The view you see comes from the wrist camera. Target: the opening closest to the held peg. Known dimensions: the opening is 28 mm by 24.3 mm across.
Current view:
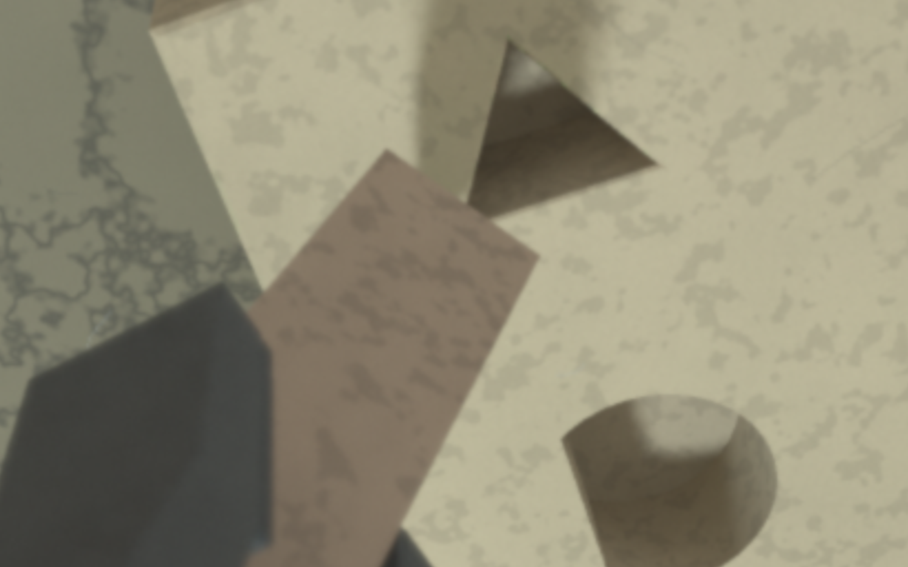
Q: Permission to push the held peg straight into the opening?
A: Not yet. Swing the held peg's tail end 18° to the right and 10° further from the camera, pivoting on its leading end. Turn it 10° clockwise, as seen from its tail end. Shift the held peg 16.3 mm to the right and 2.0 mm nearer to the camera. Then slide it straight in.
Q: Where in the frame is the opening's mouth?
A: (542, 147)
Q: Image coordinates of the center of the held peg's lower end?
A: (436, 239)
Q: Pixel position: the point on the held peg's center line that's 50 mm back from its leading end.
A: (309, 427)
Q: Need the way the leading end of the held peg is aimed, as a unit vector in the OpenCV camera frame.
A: [0.34, -0.41, 0.85]
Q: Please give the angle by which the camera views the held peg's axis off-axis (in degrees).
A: 27°
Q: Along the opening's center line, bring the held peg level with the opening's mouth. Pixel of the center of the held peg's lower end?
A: (427, 191)
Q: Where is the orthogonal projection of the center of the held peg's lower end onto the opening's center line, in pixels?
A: (558, 193)
